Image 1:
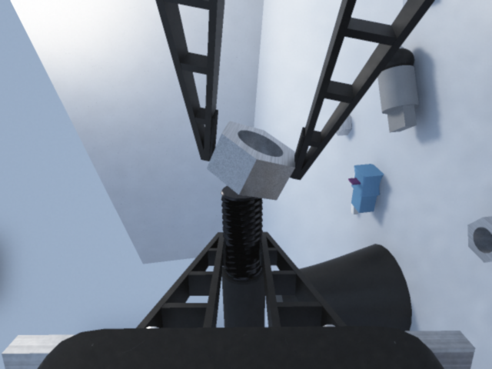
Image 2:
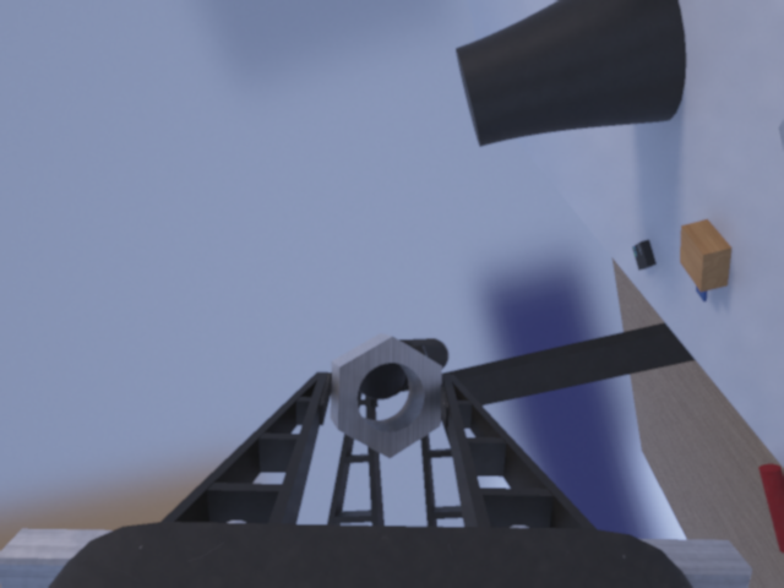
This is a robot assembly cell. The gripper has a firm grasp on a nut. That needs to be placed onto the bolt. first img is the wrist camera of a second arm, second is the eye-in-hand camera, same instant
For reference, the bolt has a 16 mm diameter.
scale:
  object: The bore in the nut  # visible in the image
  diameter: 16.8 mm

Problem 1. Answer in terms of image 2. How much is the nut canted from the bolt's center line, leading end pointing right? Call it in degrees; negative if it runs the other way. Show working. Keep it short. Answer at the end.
Leading end at [378, 388]
10 mm back along its center line: [387, 394]
If it were straight, that would be at [370, 392]
The difference has a component of 16.5 px right
At about 3.94 px/mm, that's 16.5 / 3.94 = 4.2 mm
Its tail end leans asin(4.2 / 10) = 25° that way, so its leading end points left
Answer: -25

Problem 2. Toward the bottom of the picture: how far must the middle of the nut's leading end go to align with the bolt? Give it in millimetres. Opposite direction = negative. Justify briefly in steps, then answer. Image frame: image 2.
Leading end at [378, 388], bolt at [378, 372]
Gap along the axis ≈ 7.1 mm
Pushed straight on, it lands at [383, 386]
Its miss has a component of 13.4 px toward the bottom of the picture
Scale that way ≈ 3.61 px/mm
Offset = 13.4 / 3.61 = 3.7 mm
Answer: -3.7

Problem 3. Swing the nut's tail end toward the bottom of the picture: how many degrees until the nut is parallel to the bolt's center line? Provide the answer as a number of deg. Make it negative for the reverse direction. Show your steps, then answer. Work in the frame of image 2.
Leading end at [378, 388]
10 mm back along its center line: [387, 394]
If it were straight, that would be at [370, 392]
The difference has a component of 2.4 px toward the bottom of the picture
At about 4.07 px/mm, that's 2.4 / 4.07 = 0.6 mm
Its tail end leans asin(0.6 / 10) = 3° that way, so its leading end points toward the top of the picture
Answer: -3
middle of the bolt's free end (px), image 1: [241, 190]
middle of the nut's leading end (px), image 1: [244, 176]
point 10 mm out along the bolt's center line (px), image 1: [241, 164]
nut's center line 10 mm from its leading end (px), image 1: [256, 152]
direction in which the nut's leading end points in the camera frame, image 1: [-0.41, 0.80, 0.44]
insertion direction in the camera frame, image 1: [0.01, 0.92, 0.39]
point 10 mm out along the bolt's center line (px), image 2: [370, 375]
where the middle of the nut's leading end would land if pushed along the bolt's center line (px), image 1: [244, 194]
